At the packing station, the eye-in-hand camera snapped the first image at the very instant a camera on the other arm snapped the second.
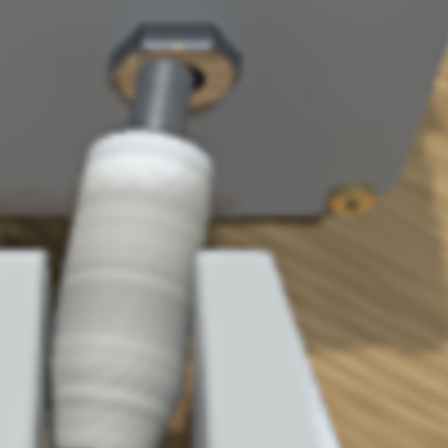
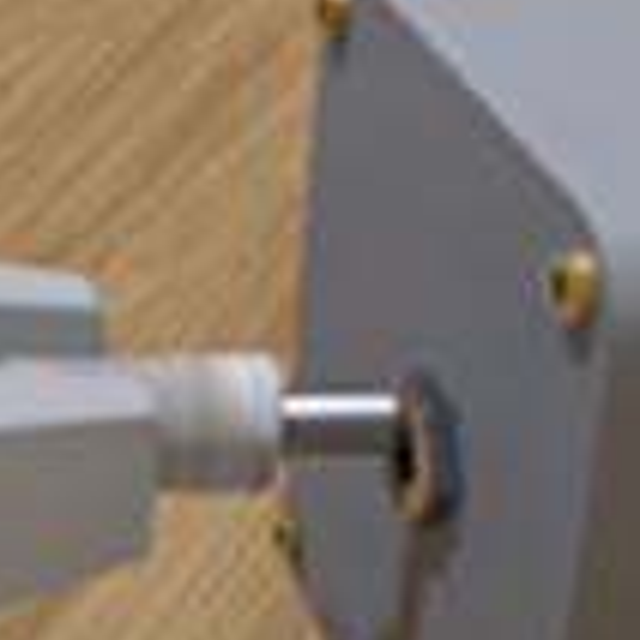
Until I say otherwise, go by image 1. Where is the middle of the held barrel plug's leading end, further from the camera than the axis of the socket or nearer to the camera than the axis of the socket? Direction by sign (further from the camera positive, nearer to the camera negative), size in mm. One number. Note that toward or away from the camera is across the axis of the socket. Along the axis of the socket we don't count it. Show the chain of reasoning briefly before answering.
Image 1: leading end at (166, 68), socket at (175, 79)
Image 2: leading end at (398, 422), socket at (404, 453)
Let g be the gap along the axis, d the offset away from image 1's camera, and s the offset to the right in image 1
s ≈ -0.8 mm
In image 1 it looks -1.1 mm out along the axis: 0.83 g + 0.55 d = -1.1
In image 2 it looks -2.7 mm across the axis (down is positive): 0.86 d + 0.5 s = -2.7
Solving: g = 0.4 mm, d = -2.7 mm
Answer: -2.7
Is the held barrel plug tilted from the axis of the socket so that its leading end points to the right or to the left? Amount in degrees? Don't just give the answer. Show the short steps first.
Leading end at (166, 68)
30 mm back along its center line: (117, 354)
If it were straight, that would be at (172, 357)
The difference has a component of 54.1 px to the left
At about 12.06 px/mm, that's 54.1 / 12.06 = 4.5 mm
Its back end leans asin(4.5 / 30) = 9° that way, so its leading end points to the right
Answer: right, 9°
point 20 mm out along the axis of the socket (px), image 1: (179, 260)
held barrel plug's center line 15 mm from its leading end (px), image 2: (223, 424)
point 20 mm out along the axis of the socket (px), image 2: (177, 474)
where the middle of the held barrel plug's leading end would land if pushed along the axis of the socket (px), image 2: (403, 421)
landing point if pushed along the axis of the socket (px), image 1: (166, 65)
